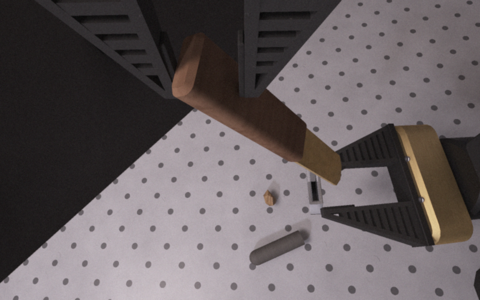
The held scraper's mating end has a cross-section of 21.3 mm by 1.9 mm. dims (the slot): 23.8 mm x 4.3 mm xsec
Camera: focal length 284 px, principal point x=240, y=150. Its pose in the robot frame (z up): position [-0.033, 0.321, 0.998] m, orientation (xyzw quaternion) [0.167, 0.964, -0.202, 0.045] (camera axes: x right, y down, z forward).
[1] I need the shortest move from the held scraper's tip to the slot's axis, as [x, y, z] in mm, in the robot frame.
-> [19.5, -0.6, -1.6]
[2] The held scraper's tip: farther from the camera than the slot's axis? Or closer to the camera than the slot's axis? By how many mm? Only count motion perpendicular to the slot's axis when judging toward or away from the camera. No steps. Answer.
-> 9.7 mm farther
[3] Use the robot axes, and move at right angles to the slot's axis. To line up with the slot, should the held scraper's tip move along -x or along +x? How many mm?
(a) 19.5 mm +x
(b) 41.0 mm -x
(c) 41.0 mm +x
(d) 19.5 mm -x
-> a
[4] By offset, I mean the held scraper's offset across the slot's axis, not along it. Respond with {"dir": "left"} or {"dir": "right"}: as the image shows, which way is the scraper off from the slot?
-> {"dir": "right"}
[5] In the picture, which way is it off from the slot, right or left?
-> right
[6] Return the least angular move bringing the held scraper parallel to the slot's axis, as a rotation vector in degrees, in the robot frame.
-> [-6, -21, 0]
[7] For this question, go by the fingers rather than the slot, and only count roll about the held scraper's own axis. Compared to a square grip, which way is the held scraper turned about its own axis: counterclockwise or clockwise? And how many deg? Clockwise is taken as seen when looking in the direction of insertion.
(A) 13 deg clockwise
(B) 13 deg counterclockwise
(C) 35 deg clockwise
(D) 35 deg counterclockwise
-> A
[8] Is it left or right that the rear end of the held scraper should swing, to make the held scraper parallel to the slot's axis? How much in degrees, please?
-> 21 deg right
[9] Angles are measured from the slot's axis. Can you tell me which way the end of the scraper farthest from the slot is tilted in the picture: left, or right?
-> Left
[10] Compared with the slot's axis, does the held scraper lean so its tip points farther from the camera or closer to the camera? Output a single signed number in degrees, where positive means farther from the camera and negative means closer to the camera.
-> 6
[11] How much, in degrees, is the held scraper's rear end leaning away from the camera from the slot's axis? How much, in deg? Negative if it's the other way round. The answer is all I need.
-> -6
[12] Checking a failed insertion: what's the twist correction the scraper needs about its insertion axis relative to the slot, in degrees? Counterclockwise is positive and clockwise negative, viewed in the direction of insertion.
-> 14°
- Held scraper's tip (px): x=340, y=172
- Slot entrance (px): x=314, y=184
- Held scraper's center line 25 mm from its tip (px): x=327, y=164
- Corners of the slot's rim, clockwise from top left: x=309, y=169, x=315, y=169, x=319, y=200, x=312, y=200
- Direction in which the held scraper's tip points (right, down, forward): [0.59, 0.29, 0.75]
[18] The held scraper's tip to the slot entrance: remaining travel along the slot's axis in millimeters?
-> Hard to tell when looking along the axis: probably 0 to 12 mm. A look from the side would settle it.
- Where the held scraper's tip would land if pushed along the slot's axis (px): x=339, y=176
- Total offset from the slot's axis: 19.6 mm
